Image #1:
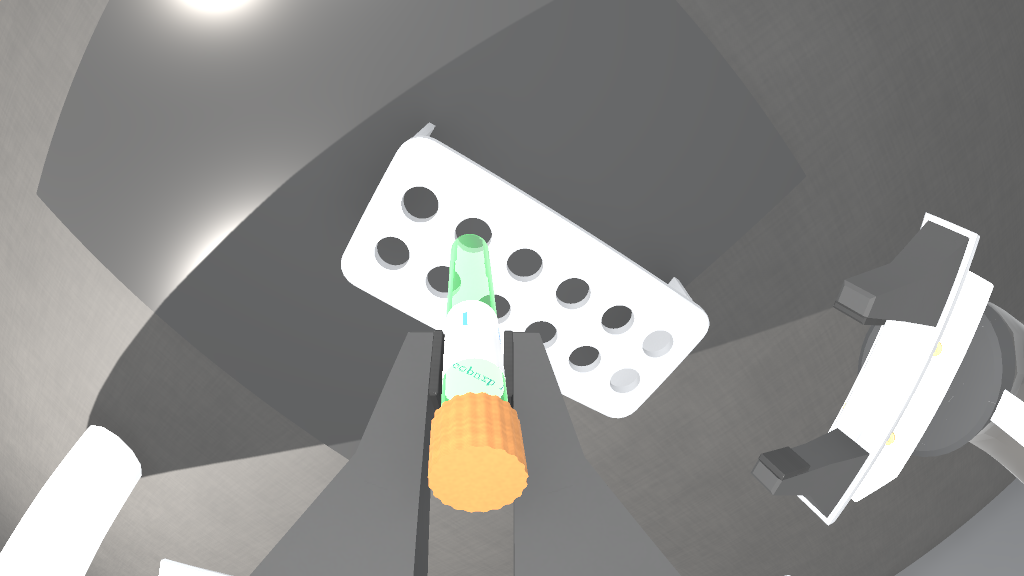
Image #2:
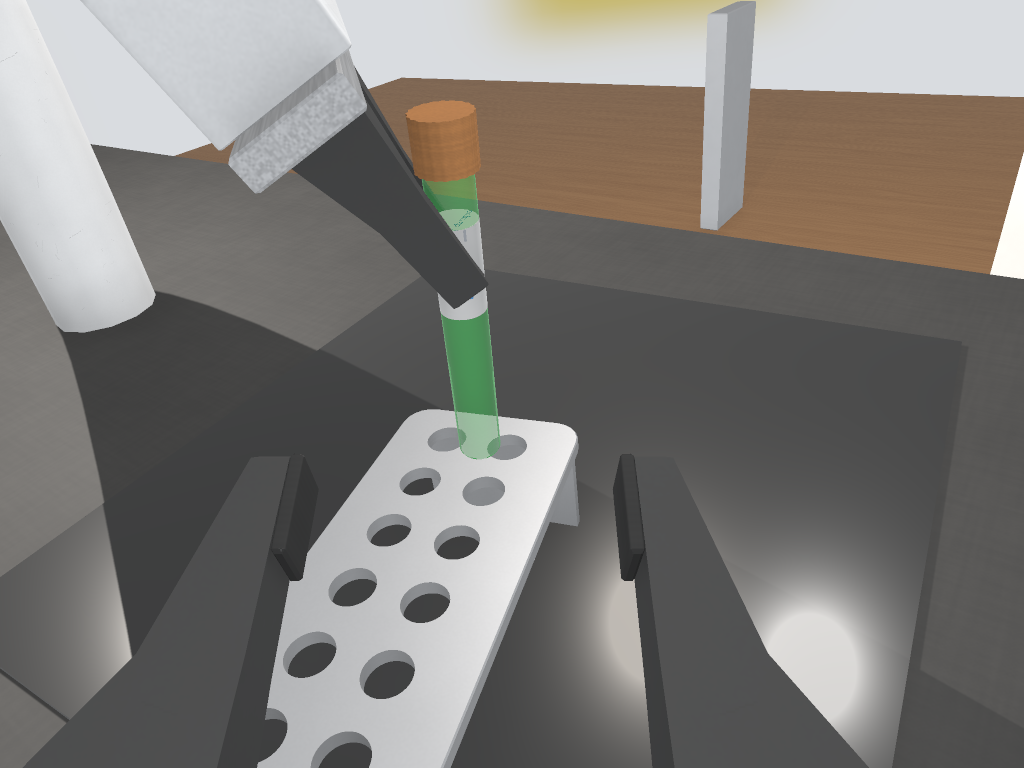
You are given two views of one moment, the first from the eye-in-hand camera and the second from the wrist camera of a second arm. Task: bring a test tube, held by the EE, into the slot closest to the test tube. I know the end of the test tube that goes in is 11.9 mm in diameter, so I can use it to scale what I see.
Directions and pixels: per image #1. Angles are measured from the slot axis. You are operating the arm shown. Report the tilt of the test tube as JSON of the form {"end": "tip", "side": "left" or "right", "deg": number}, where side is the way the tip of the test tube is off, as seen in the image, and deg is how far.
{"end": "tip", "side": "left", "deg": 4}

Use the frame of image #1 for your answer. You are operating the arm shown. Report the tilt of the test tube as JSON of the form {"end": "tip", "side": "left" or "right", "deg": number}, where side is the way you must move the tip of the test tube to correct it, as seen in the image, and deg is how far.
{"end": "tip", "side": "right", "deg": 4}

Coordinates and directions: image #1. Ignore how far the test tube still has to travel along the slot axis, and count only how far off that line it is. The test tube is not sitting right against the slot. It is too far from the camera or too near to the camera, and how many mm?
Too near to the camera, by 1.2 mm.

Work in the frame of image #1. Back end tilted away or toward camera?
toward
